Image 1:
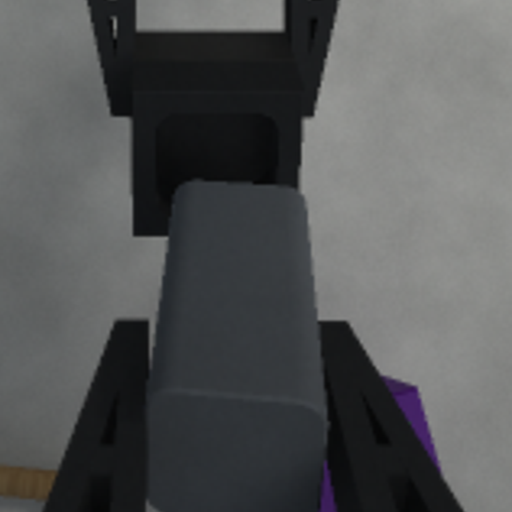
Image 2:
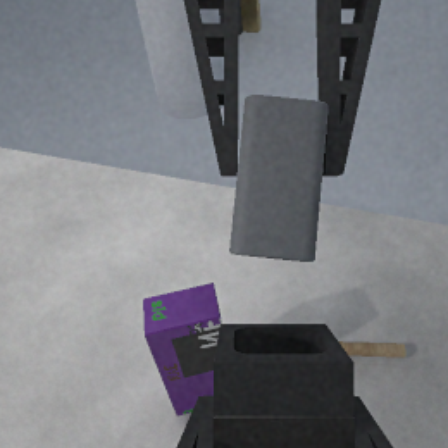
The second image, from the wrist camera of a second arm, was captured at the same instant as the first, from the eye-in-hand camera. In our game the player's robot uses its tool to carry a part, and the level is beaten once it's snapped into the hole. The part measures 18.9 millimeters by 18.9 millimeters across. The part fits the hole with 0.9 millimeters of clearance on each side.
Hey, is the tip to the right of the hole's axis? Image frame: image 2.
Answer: No
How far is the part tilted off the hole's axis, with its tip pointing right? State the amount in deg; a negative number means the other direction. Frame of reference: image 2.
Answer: -6
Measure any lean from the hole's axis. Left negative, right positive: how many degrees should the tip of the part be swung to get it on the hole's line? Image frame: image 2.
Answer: 6°
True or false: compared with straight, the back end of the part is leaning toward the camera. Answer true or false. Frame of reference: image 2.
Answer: false
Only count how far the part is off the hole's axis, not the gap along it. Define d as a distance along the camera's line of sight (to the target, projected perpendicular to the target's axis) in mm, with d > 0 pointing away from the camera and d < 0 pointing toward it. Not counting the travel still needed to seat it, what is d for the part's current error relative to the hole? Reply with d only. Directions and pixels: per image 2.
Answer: -2.0
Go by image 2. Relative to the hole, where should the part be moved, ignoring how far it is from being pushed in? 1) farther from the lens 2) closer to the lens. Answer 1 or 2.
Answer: 1
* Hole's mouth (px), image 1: (216, 167)
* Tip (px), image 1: (238, 236)
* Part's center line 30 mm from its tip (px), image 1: (234, 419)
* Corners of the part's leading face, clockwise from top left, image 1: (173, 177), (308, 185), (300, 292), (173, 282)
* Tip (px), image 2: (270, 255)
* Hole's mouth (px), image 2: (277, 339)
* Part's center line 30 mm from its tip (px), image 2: (282, 129)
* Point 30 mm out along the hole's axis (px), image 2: (277, 212)
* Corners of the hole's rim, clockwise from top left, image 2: (234, 327), (314, 327), (330, 354), (232, 354)
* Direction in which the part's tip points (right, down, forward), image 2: [-0.10, 0.99, -0.07]
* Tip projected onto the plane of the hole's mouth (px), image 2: (270, 341)
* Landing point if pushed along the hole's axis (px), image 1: (227, 157)
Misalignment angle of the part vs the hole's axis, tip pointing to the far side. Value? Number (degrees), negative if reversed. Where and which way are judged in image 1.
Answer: -1
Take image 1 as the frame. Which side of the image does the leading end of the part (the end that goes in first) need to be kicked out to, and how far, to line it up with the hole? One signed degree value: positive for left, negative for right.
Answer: 6°
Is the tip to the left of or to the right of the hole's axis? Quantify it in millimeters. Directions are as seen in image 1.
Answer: Right, 2.1 mm
